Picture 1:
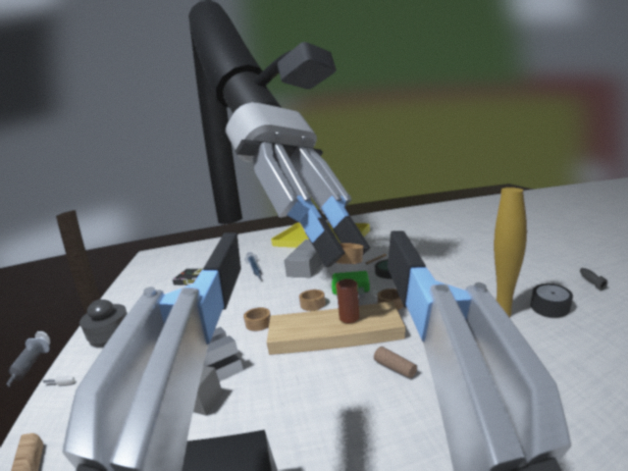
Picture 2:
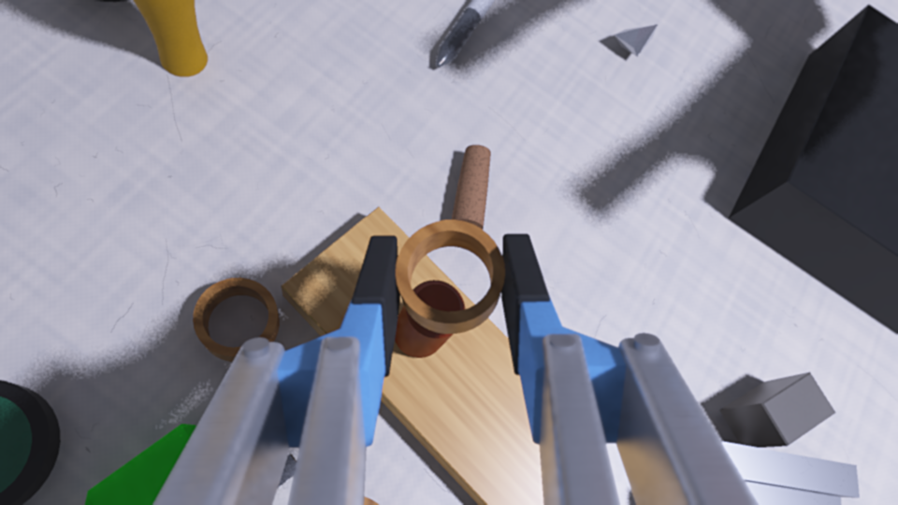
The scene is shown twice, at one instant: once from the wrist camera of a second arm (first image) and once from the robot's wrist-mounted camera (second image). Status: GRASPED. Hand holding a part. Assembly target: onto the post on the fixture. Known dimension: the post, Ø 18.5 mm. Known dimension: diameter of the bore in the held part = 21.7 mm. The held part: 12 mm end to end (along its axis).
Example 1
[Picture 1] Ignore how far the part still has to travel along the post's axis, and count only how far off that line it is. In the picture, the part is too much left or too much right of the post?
Too much right
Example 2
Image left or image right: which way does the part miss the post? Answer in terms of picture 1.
Image right
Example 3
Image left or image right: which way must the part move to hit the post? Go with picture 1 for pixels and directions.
Image left
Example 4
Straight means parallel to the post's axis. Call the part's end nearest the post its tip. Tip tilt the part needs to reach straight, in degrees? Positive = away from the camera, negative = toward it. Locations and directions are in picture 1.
+9°
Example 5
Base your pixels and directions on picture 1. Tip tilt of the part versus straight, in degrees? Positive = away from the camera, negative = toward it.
-9°
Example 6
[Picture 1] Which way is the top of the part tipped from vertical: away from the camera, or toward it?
away
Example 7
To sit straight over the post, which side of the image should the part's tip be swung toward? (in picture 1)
Right
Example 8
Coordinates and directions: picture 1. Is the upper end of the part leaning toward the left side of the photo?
No
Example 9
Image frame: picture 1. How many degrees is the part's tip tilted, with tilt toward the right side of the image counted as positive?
-7°
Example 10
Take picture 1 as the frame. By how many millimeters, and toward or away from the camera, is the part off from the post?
0.8 mm toward the camera.
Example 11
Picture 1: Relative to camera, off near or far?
Near
